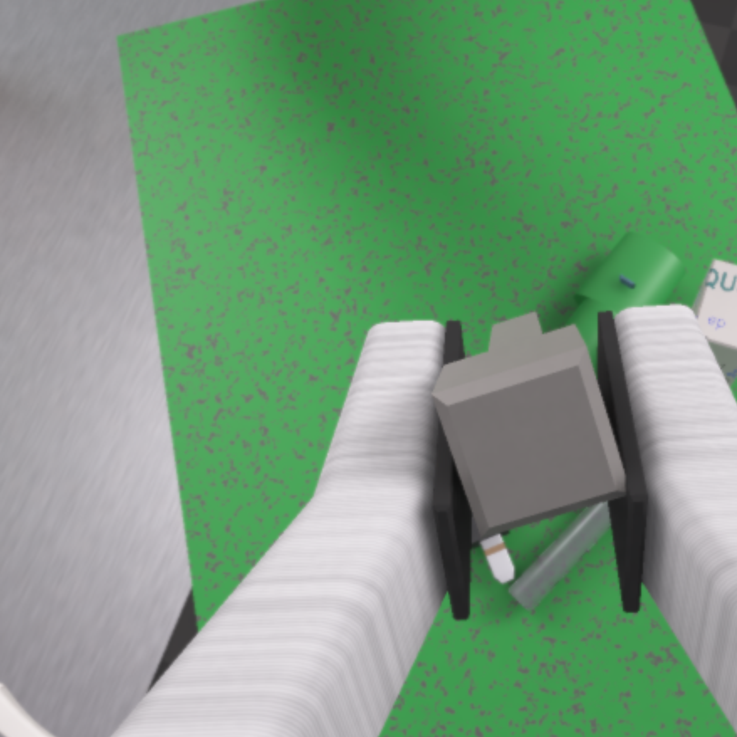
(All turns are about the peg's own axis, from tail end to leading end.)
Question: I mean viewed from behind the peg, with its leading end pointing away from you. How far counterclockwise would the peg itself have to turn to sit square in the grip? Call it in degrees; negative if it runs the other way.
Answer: -14
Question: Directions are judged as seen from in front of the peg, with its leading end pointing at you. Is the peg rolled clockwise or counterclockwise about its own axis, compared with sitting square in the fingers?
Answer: clockwise
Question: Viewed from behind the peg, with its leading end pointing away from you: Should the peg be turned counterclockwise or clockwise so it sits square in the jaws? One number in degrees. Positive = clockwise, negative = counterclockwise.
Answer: 14
